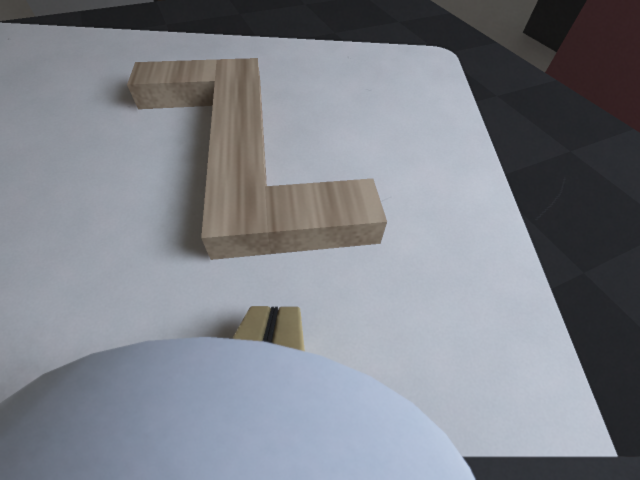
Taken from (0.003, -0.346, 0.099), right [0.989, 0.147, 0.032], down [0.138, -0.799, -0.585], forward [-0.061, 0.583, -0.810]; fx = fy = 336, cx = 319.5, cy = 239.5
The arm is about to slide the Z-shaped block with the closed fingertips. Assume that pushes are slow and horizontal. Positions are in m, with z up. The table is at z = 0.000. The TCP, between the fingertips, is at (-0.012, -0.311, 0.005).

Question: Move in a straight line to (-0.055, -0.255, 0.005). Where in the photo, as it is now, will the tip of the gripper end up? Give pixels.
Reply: (199, 175)

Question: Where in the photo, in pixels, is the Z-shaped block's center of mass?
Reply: (238, 138)

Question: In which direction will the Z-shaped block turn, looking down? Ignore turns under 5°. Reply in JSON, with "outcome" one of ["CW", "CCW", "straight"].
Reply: {"outcome": "CW"}
